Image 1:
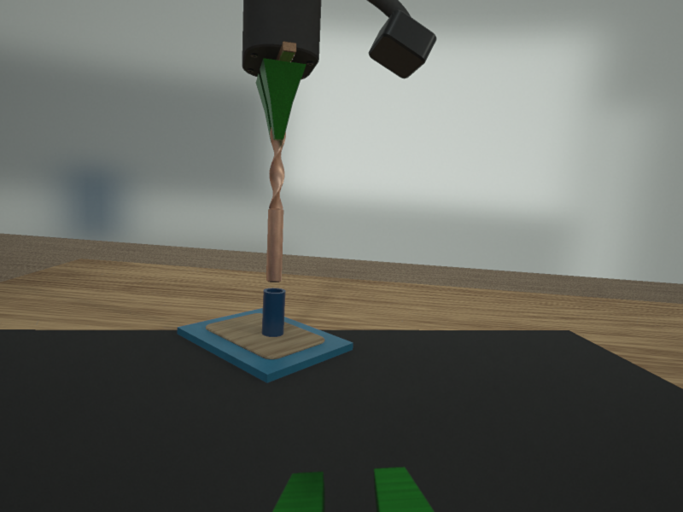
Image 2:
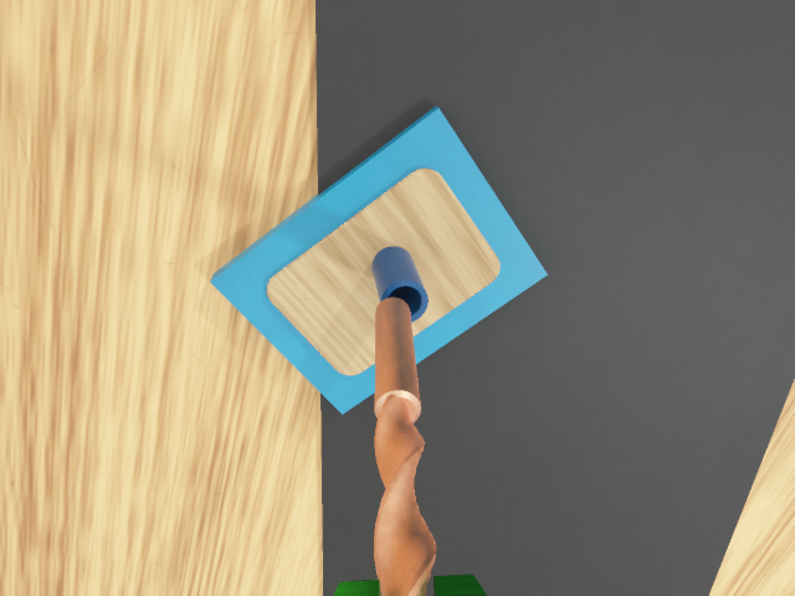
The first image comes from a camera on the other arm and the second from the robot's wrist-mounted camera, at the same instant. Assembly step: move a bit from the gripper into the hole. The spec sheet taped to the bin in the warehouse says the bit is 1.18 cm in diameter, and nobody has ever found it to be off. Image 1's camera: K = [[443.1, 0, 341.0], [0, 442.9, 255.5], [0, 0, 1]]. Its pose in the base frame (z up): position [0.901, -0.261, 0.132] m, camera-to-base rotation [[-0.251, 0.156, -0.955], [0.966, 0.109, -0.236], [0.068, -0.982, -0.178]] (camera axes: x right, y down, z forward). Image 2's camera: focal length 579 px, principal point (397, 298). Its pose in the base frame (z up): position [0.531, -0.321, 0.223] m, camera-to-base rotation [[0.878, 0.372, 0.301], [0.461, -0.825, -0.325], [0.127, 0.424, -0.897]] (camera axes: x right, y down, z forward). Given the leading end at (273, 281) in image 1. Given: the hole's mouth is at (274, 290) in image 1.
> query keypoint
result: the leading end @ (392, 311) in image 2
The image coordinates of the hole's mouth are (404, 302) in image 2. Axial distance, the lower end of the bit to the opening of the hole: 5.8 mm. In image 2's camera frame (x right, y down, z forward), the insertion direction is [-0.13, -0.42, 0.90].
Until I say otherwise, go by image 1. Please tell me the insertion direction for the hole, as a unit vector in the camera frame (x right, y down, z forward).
[-0.07, 0.98, 0.18]

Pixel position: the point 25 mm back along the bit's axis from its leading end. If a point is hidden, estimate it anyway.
(274, 249)

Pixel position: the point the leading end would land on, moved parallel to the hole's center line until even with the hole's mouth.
(273, 288)

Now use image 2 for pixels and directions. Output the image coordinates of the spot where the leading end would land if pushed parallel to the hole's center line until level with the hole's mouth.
(390, 304)

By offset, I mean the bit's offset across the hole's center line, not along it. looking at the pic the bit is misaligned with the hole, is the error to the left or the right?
to the left

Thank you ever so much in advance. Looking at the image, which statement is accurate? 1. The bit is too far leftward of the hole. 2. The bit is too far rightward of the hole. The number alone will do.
1

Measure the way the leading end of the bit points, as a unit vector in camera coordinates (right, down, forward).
[-0.03, -0.43, 0.90]

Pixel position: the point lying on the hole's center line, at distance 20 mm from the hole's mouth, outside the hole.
(413, 329)

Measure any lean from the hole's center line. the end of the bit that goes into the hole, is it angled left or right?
right

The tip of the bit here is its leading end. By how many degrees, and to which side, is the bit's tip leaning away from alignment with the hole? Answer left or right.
5.4 degrees, right

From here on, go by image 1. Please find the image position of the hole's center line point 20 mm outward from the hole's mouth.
(275, 265)

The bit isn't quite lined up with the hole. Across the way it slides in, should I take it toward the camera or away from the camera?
toward

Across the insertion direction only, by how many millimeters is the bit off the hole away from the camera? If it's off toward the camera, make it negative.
+4.8 mm
